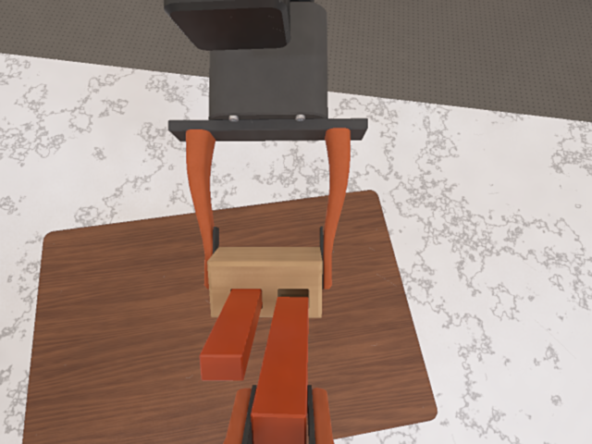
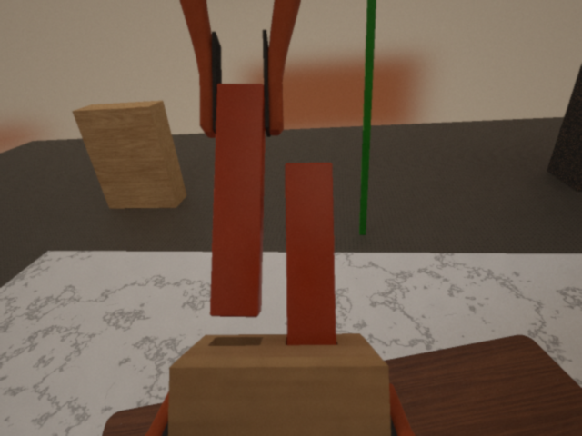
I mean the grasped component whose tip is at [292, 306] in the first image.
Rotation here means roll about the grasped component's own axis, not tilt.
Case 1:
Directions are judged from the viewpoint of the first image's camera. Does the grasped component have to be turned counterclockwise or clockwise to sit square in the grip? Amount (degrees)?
0 degrees
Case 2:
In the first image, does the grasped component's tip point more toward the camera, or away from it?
Away
